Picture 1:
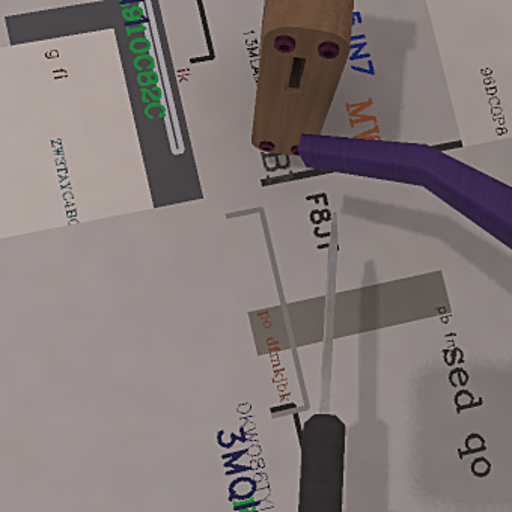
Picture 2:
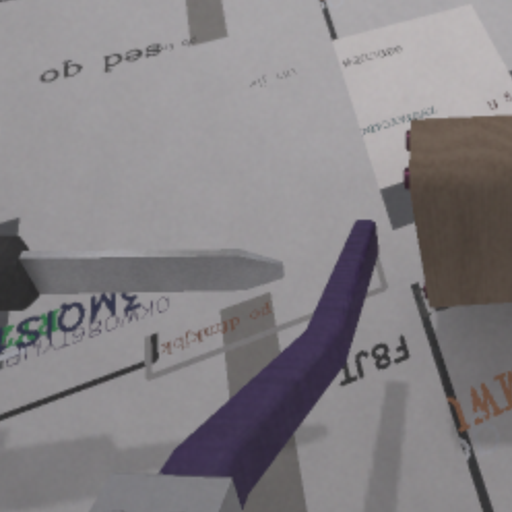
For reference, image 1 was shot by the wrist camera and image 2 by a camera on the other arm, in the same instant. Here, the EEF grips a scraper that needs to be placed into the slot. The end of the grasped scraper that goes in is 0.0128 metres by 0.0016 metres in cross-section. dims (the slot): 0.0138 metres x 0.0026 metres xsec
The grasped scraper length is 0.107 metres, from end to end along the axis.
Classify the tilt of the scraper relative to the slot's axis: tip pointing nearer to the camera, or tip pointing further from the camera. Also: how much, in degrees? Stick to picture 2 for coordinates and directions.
7° further
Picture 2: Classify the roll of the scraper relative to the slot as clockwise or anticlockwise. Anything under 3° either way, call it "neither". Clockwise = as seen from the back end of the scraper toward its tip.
Anticlockwise
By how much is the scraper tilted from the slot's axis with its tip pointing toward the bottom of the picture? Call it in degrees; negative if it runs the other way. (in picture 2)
3
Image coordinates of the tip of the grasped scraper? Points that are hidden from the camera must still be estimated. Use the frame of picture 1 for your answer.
[334, 216]
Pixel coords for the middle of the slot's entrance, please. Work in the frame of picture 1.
[296, 76]
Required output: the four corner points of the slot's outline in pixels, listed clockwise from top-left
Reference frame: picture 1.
[294, 59], [306, 60], [298, 92], [287, 90]
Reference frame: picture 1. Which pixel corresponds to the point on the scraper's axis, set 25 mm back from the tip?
[328, 320]
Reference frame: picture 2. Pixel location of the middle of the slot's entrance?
[417, 190]
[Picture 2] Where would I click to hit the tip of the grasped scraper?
[283, 269]
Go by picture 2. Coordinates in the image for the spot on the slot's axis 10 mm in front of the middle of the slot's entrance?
[370, 193]
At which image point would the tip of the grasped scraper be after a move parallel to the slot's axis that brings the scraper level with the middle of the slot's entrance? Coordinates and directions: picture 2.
[419, 261]
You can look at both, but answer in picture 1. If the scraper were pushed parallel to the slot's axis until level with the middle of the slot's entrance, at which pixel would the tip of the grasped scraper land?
[344, 100]
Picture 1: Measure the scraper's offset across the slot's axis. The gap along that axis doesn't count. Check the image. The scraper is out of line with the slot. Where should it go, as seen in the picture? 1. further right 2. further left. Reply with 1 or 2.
2
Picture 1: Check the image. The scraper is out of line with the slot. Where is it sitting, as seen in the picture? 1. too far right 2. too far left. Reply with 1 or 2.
1
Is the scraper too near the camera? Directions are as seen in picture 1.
No
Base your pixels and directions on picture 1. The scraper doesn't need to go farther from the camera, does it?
No, it doesn't.
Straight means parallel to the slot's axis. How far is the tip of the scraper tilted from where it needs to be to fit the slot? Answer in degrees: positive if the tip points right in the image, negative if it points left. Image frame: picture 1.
-2°
